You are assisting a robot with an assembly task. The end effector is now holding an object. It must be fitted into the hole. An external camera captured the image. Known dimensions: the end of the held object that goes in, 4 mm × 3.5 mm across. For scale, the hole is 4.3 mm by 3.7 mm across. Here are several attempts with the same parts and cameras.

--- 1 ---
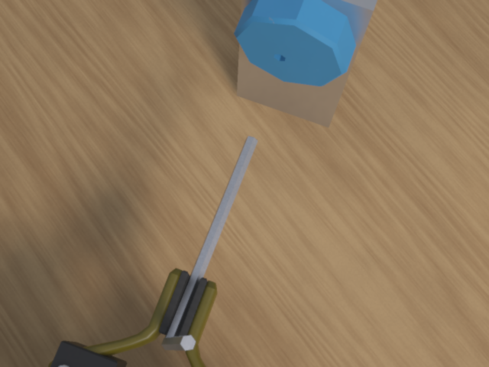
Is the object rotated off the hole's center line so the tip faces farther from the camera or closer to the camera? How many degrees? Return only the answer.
farther, 1.3°
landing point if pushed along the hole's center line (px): (278, 72)
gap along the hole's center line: 25.5 mm

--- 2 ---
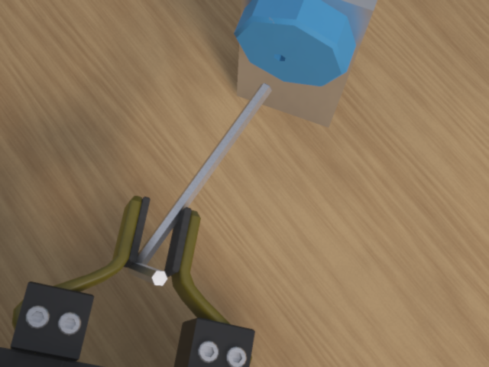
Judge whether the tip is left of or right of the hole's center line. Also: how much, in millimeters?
left, 0.3 mm
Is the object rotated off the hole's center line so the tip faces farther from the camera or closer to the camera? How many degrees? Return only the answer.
closer, 3.0°
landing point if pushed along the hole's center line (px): (279, 54)
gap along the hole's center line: 12.0 mm

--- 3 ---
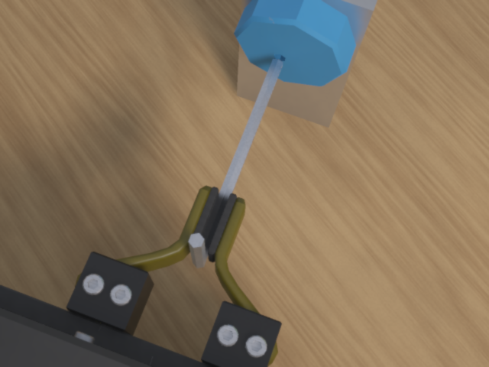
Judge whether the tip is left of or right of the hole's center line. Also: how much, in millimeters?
0.0 mm
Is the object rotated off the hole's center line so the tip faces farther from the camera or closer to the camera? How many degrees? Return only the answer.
0.0°
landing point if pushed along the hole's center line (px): (279, 57)
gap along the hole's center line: 1.5 mm

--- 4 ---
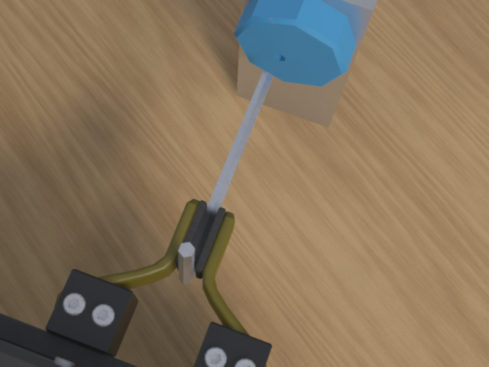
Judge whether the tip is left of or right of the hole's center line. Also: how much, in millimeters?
left, 1.4 mm
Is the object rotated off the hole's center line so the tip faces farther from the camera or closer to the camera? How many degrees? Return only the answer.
farther, 4.9°
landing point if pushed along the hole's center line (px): (276, 52)
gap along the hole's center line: 8.6 mm

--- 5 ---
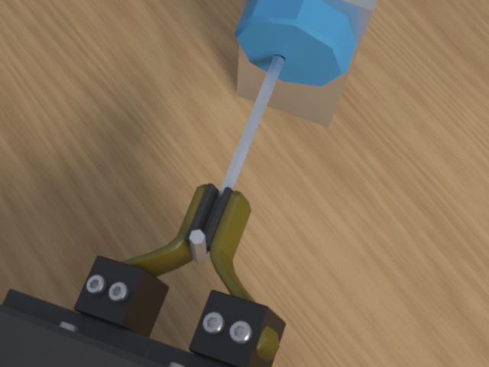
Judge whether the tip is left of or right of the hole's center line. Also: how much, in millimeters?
left, 0.1 mm
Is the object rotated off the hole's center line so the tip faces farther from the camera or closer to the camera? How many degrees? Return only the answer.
closer, 0.3°
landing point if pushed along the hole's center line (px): (279, 57)
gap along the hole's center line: 0.4 mm
